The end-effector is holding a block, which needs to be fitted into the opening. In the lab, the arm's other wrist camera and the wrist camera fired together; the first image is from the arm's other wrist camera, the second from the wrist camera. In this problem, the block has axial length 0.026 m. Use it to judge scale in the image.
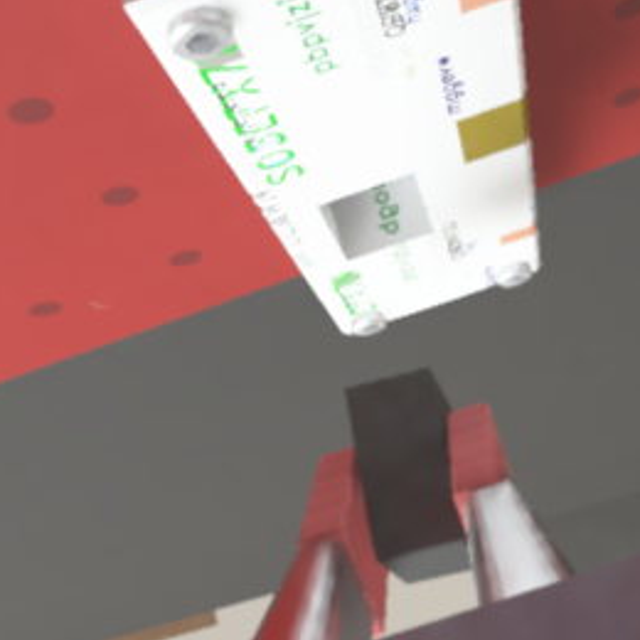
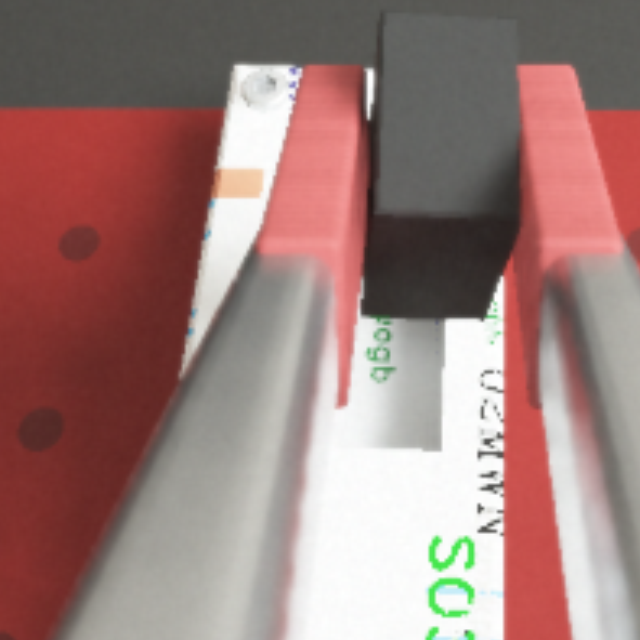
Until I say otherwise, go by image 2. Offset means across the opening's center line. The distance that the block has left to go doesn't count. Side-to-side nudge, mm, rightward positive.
-5.3 mm
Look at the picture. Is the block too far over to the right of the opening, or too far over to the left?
right
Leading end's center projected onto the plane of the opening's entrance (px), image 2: (425, 333)
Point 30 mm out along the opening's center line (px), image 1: (436, 402)
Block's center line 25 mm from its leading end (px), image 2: (448, 111)
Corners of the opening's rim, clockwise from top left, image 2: (330, 271), (447, 275), (441, 451), (312, 446)
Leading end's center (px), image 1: (401, 398)
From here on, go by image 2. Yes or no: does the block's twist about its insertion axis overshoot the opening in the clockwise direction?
No
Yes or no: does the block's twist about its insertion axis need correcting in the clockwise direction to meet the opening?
Yes
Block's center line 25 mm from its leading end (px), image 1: (432, 561)
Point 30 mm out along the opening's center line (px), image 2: (372, 239)
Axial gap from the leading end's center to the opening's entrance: 26.8 mm
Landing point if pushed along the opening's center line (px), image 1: (351, 238)
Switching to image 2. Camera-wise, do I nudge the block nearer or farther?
nearer
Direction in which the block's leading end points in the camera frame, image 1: [-0.18, -0.93, 0.31]
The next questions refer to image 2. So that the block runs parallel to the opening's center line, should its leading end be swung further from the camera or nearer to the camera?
Nearer
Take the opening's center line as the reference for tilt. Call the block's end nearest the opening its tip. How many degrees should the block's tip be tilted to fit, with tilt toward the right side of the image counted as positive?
5.1°
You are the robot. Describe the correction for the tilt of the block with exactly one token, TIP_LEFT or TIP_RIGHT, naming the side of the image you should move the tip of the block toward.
TIP_RIGHT
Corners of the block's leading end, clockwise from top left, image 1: (344, 387), (429, 366), (453, 409), (376, 428)
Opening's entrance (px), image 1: (378, 219)
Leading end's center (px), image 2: (423, 227)
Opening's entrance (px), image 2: (383, 357)
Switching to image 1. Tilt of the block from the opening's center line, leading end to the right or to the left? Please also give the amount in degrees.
Right, 5.9°
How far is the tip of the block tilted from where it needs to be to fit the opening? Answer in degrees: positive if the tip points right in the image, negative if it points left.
+5.9°
